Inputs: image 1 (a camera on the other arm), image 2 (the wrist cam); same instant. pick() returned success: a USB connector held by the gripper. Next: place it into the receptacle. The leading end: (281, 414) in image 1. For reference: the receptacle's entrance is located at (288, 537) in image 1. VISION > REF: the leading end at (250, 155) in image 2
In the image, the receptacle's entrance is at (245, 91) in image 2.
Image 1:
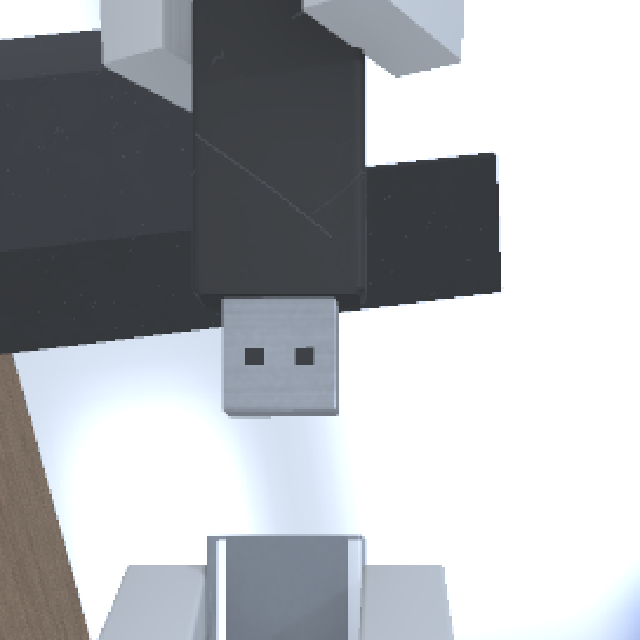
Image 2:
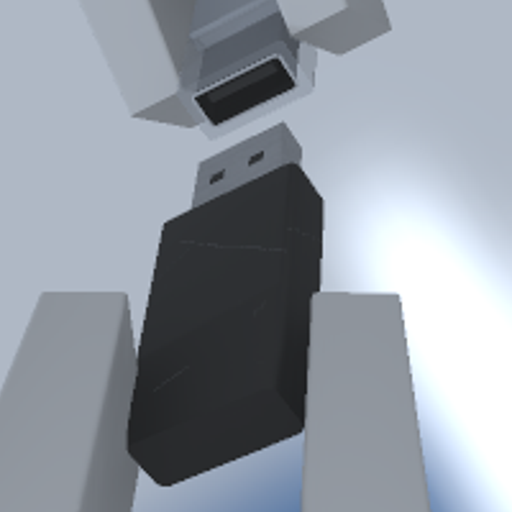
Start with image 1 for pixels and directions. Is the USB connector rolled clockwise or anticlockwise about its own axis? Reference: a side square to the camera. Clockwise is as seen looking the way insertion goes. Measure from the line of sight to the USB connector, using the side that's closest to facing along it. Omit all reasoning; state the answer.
Clockwise

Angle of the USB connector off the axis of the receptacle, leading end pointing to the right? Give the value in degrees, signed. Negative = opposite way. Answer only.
0

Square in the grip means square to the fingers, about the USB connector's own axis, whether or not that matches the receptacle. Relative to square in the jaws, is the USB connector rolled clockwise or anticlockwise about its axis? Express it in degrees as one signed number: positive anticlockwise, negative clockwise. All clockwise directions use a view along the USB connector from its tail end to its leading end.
+29

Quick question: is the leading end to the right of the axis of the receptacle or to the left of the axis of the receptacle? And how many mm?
Left, 0.7 mm

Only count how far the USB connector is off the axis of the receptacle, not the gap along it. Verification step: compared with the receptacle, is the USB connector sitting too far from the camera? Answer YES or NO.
YES

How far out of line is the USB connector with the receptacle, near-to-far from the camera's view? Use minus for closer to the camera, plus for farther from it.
+1.6 mm
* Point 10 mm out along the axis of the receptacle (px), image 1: (288, 441)
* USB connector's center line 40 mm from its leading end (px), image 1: (280, 40)
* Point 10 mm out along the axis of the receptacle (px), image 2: (239, 134)
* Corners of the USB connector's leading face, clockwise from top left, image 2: (197, 162), (283, 120), (303, 148), (218, 189)
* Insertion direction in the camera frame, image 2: [0.02, -0.65, 0.76]
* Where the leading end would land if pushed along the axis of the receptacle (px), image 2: (257, 98)
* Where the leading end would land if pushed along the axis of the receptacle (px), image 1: (281, 538)
